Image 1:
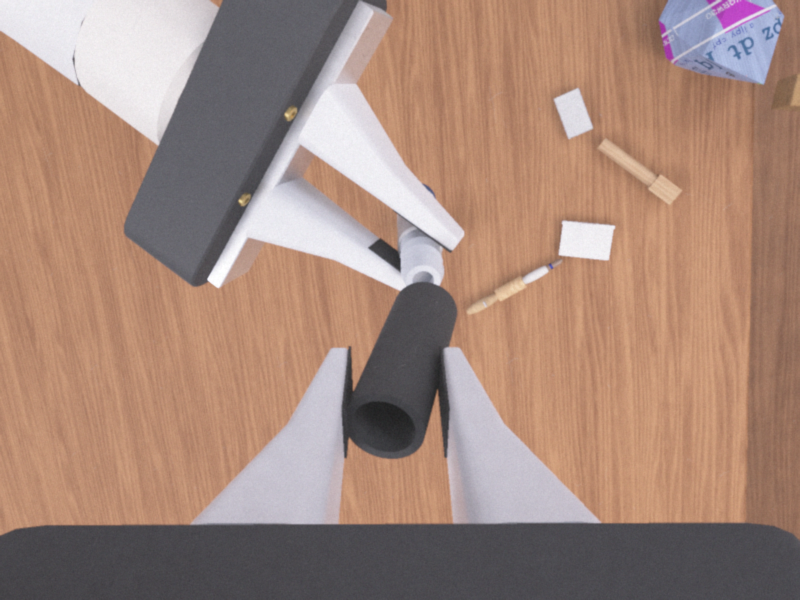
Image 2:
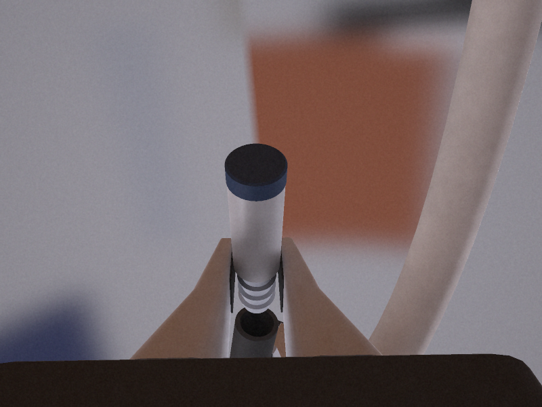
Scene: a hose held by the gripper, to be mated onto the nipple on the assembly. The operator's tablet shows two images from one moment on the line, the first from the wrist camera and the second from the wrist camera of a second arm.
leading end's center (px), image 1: [425, 309]
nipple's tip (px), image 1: [423, 280]
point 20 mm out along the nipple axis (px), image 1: [426, 312]
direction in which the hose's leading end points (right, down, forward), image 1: [0.22, -0.49, 0.84]
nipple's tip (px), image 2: [256, 300]
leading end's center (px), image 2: [257, 322]
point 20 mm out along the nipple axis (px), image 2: [256, 323]
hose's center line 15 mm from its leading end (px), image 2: [252, 342]
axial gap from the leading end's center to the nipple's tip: 18 mm
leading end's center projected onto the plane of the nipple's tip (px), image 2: [256, 300]
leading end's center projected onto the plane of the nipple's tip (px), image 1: [423, 280]
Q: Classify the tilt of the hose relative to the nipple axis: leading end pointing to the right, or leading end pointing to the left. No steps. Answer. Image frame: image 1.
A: right
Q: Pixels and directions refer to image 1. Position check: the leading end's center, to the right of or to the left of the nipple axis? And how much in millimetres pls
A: 0 mm
